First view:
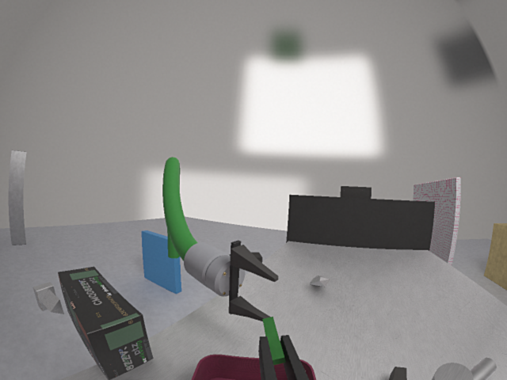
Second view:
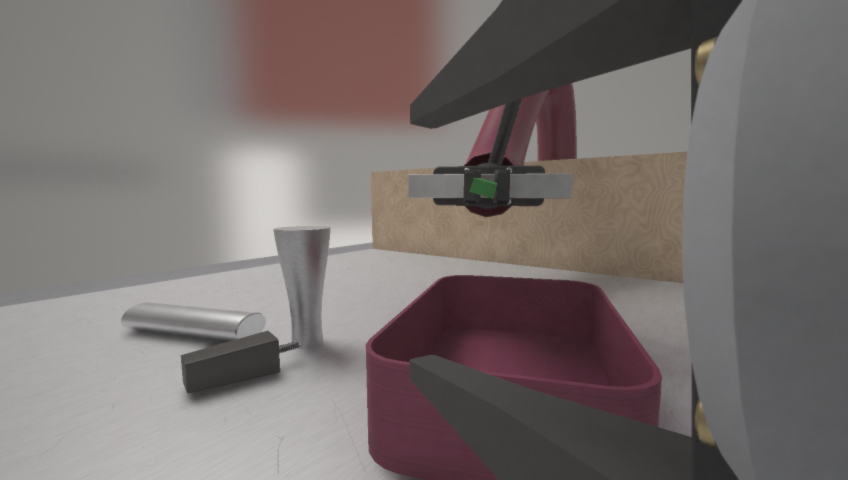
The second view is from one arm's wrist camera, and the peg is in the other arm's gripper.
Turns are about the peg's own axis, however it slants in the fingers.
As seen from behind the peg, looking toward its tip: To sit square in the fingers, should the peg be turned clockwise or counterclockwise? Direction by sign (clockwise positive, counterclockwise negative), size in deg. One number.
16

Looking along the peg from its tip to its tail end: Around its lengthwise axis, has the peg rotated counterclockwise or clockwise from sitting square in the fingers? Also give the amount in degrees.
16 deg clockwise

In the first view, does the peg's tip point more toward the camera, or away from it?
away
